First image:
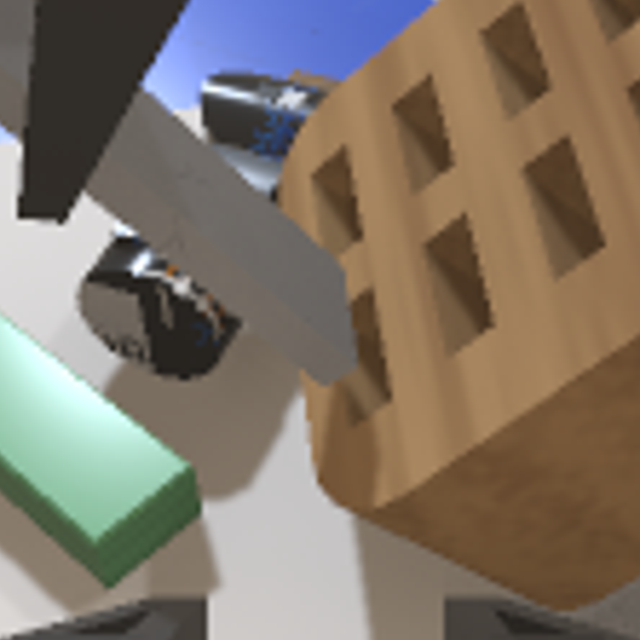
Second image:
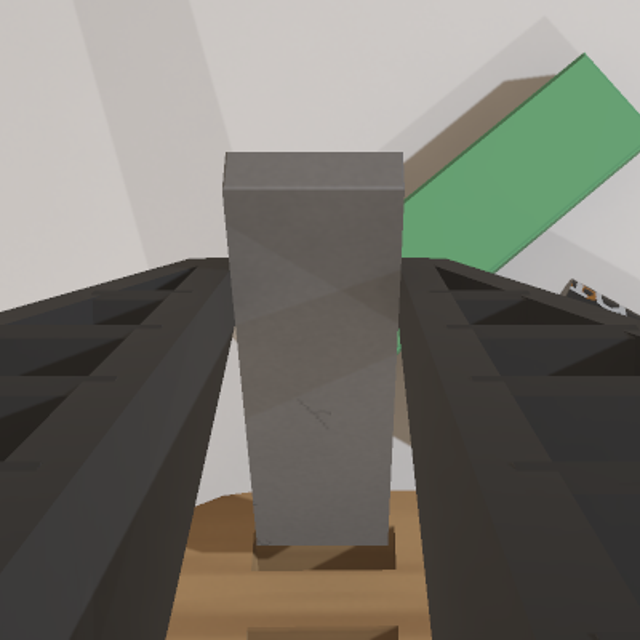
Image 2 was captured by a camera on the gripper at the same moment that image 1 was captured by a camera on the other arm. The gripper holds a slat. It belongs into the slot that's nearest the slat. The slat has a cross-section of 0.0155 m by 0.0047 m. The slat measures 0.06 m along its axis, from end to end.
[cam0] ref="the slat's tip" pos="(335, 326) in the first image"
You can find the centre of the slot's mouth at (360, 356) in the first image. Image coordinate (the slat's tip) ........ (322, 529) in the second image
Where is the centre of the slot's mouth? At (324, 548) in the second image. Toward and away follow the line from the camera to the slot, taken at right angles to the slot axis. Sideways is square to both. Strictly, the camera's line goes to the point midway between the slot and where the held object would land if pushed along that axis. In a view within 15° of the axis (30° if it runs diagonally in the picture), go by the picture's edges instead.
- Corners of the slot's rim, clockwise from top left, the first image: (330, 316), (371, 284), (392, 399), (348, 432)
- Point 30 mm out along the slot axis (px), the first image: (152, 236)
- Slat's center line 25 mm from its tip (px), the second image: (319, 406)
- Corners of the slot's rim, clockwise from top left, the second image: (254, 527), (394, 525), (396, 569), (251, 571)
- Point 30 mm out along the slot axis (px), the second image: (316, 371)
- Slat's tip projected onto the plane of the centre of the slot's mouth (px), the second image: (324, 559)
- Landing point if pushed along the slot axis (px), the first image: (370, 348)
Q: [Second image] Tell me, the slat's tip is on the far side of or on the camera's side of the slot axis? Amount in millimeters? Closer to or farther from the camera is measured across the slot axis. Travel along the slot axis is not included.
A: 1.7 mm to the camera's side
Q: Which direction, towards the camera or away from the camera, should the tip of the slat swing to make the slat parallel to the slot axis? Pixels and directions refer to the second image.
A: Towards
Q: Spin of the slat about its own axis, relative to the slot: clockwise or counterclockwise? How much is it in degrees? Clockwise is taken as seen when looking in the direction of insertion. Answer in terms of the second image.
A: 0°
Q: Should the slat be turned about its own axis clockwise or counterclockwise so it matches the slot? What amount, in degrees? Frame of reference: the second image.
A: 0°
